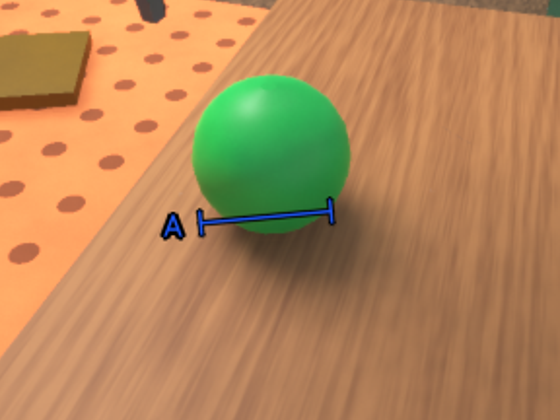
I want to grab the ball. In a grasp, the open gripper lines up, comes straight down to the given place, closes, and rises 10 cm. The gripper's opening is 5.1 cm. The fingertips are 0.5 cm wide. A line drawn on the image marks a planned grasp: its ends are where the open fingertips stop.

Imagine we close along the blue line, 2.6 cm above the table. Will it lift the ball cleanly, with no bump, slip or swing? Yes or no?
No
